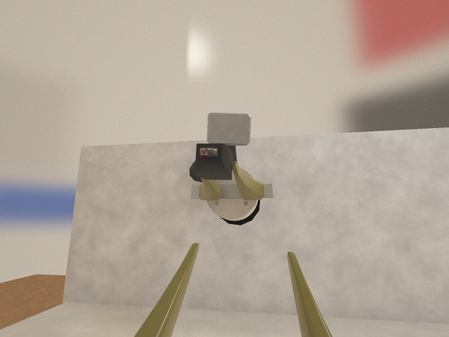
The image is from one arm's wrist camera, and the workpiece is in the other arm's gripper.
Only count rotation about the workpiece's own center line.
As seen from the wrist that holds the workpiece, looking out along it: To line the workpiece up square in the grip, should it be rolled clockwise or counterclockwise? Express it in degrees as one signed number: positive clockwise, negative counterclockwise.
2
